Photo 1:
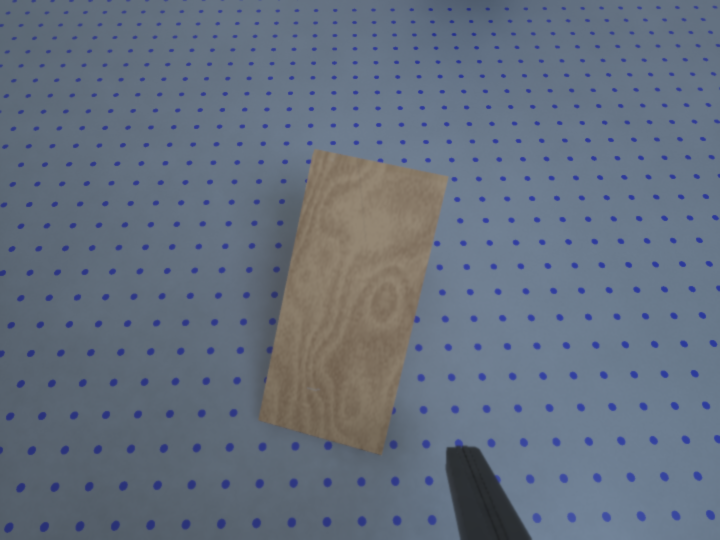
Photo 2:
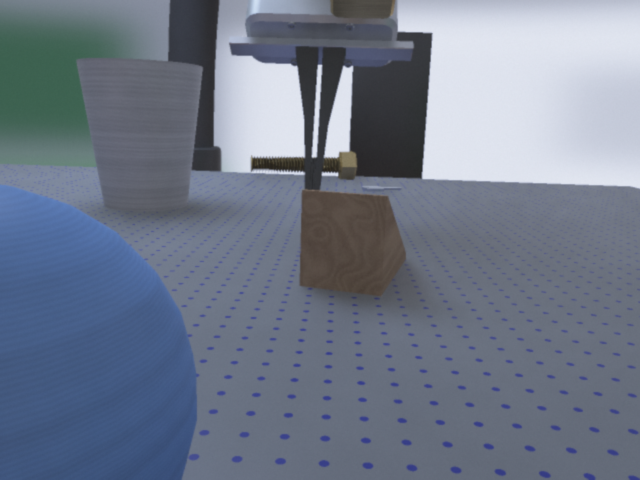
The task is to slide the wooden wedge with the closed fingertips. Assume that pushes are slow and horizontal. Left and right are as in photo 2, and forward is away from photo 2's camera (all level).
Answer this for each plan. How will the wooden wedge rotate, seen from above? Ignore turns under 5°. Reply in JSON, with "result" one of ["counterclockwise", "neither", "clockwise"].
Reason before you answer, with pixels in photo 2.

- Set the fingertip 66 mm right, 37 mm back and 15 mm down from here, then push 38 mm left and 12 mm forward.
Center of mass: (354, 246)
Path: (449, 252) to (366, 244)
Looking along the push, its line passes 22 mm right of the center of mass.
Pushing on the right turns it counterclockwise.
Answer: {"result": "counterclockwise"}
